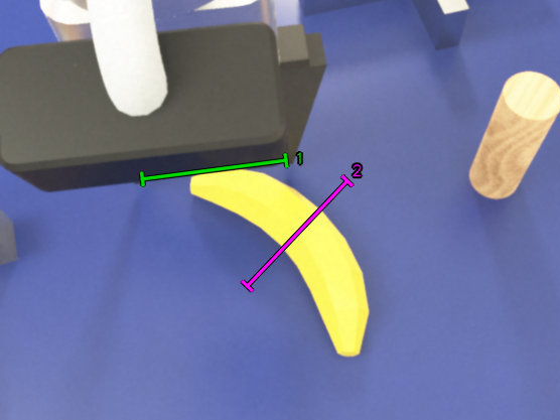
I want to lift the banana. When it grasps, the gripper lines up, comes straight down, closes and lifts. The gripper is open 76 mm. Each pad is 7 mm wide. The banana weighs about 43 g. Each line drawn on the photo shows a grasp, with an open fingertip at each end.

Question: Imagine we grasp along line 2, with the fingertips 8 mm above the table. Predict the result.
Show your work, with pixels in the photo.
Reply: Open fingertips: (247, 286) and (347, 181)
Way in: clear.
The fingers overlap it by 15 mm from their tips.
Width at the pads: 27 mm
Once gripped, the pads press on it about 5° from head-on.
Weight: about 43 g
Center of mass: (293, 235), 6 mm horizontally from the middle of where it's gripped
The pads can hold that.
Answer: It's held firmly, and lifts cleanly.
